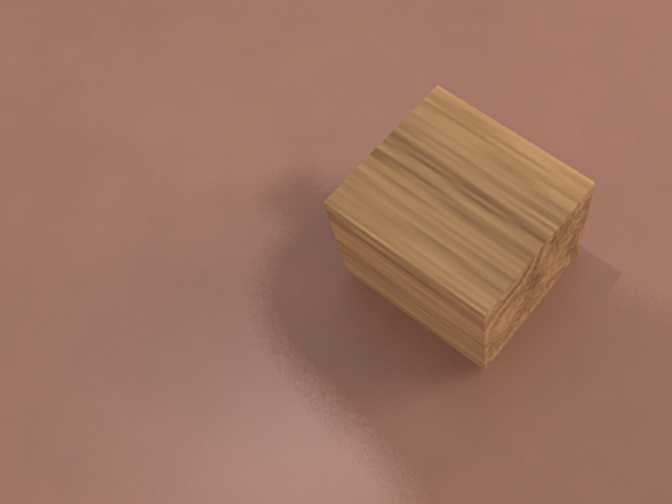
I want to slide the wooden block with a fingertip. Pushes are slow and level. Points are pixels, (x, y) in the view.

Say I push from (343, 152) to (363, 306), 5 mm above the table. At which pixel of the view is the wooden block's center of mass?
(461, 229)

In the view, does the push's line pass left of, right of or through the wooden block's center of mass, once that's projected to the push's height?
Left of it

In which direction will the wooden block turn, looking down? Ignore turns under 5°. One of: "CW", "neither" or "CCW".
CCW
